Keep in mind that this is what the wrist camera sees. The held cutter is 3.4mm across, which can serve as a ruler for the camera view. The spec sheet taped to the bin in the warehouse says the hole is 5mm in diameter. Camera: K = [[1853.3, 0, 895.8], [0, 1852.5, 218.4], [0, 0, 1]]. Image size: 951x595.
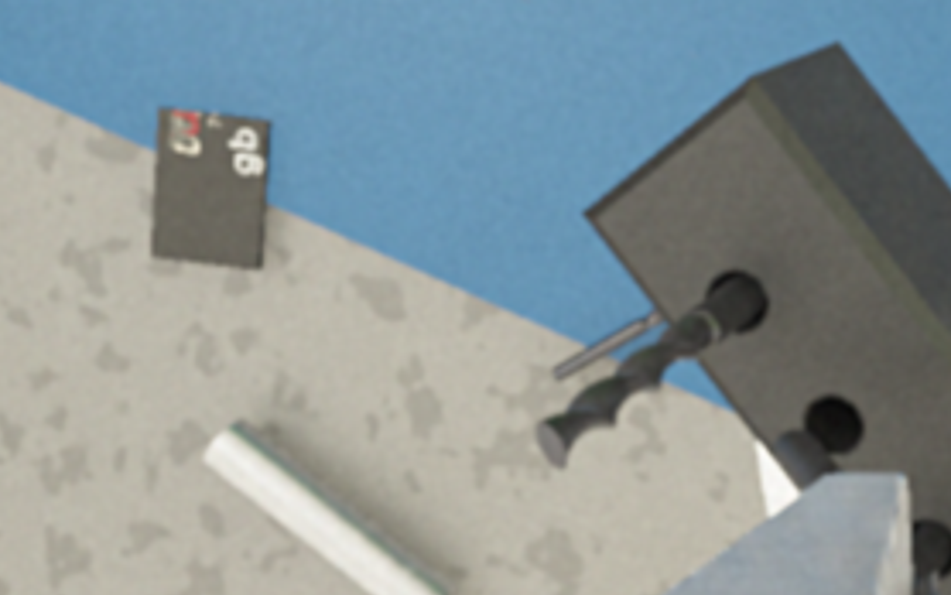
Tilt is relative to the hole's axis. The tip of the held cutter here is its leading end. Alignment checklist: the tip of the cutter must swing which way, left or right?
right
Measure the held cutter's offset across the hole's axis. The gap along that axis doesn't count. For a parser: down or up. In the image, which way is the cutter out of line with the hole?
up
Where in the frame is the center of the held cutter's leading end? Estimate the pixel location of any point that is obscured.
(792, 449)
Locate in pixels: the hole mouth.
(832, 426)
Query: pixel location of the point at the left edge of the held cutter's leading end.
(770, 451)
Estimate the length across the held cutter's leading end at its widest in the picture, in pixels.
45
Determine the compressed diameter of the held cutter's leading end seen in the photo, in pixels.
42
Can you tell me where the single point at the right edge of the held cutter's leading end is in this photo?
(814, 447)
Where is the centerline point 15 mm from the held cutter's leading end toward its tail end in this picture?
(848, 514)
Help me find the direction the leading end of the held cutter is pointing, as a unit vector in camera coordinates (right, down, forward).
[-0.30, -0.17, 0.94]
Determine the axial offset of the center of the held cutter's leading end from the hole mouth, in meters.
0.0114
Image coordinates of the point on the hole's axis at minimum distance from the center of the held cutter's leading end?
(793, 472)
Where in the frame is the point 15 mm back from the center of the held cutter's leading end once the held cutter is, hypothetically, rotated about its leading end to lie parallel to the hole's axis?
(731, 519)
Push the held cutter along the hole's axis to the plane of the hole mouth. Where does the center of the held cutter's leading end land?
(831, 404)
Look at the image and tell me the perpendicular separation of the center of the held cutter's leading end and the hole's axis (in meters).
0.0018
